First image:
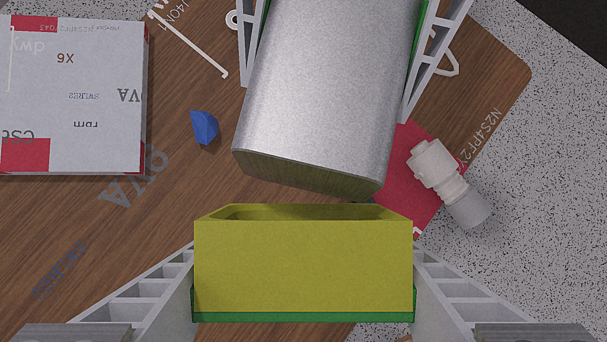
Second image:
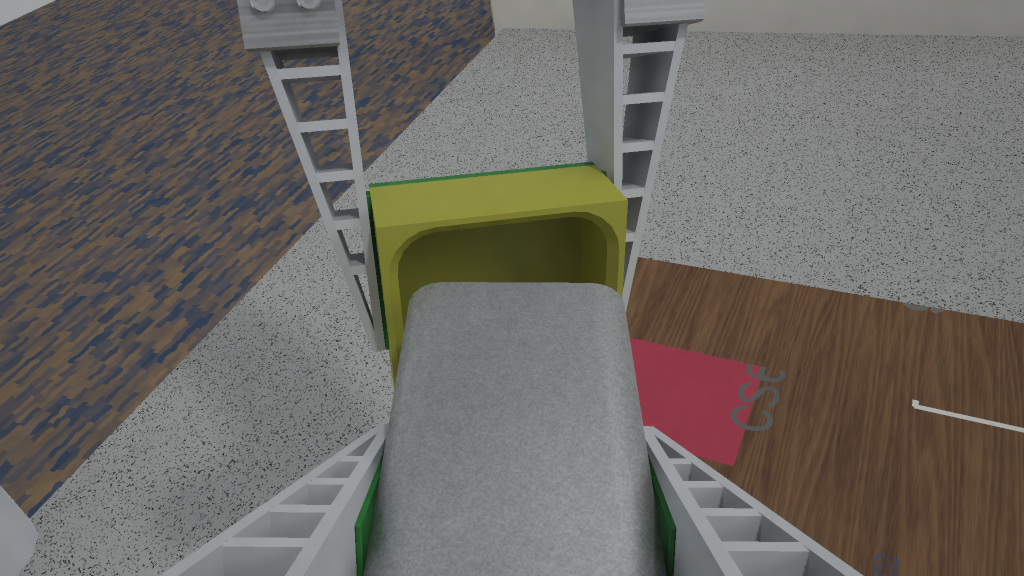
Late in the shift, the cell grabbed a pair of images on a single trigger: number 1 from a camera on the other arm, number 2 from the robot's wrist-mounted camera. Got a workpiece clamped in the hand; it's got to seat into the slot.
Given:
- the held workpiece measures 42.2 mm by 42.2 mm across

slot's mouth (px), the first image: (303,210)
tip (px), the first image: (304,179)
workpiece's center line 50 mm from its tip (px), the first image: (340,29)
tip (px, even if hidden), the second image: (516,358)
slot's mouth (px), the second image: (508,322)
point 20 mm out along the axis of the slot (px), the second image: (531,376)
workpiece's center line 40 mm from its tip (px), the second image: (515,531)
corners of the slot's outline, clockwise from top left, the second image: (394,241), (612,216), (603,390), (413,420)
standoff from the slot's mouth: 8.9 mm
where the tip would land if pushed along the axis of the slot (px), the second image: (507,335)
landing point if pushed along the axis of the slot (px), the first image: (304,209)
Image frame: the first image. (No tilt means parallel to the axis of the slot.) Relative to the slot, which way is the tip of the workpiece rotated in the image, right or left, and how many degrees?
Left, 13 degrees
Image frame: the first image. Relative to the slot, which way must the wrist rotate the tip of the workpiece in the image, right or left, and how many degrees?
Right, 13 degrees
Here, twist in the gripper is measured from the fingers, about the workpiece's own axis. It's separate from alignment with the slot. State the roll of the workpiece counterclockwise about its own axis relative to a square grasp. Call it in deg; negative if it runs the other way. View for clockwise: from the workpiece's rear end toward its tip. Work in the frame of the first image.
0
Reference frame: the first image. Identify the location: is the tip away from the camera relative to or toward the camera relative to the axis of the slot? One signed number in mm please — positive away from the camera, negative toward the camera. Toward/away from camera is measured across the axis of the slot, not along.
+3.2
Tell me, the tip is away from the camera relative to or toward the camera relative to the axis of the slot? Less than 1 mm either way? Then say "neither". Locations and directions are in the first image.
away
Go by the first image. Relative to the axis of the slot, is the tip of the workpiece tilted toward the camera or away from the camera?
toward
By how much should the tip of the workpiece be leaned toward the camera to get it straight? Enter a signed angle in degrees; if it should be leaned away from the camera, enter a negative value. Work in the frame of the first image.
-12°
